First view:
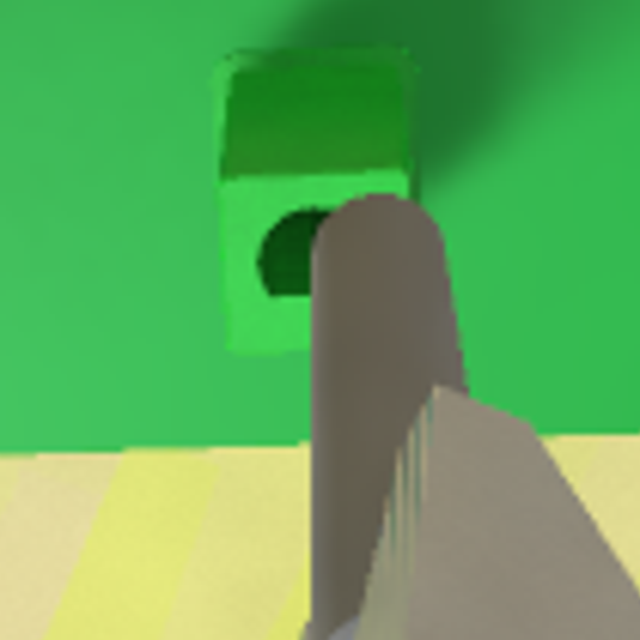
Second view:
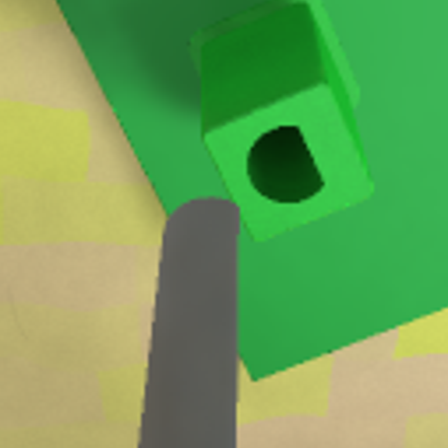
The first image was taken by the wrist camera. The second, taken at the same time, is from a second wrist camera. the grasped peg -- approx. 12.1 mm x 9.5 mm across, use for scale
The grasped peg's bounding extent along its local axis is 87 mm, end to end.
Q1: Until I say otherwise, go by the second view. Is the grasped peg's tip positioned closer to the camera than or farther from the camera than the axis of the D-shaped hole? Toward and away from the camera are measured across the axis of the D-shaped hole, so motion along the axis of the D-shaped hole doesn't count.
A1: Closer

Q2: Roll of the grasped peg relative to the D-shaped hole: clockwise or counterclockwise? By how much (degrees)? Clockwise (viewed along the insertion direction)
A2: Clockwise, 27.2 deg

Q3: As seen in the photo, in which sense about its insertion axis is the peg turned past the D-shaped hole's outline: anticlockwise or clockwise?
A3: clockwise

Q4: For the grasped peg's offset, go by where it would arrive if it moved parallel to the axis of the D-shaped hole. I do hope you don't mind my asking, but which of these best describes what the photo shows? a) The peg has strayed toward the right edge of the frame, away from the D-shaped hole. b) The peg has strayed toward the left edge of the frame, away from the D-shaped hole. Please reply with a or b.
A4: b

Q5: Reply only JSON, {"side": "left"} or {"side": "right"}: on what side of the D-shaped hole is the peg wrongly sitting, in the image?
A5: {"side": "left"}

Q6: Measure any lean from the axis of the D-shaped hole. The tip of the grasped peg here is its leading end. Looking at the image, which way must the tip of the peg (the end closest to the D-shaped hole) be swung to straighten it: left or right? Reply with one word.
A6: left

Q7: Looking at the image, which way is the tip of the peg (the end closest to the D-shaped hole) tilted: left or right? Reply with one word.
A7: right
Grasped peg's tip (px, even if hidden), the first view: (378, 254)
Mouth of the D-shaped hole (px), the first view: (317, 263)
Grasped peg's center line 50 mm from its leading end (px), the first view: (394, 460)
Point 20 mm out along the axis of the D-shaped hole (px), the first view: (317, 333)
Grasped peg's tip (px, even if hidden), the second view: (210, 236)
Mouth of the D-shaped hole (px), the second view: (289, 165)
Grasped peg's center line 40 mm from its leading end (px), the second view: (201, 410)
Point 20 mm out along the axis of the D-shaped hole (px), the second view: (297, 223)
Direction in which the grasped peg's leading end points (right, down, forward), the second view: [0.04, -0.45, 0.89]
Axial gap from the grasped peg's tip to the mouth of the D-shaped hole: 26.3 mm
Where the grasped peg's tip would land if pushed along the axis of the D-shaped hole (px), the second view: (208, 157)
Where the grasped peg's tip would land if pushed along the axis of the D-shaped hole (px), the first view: (371, 167)
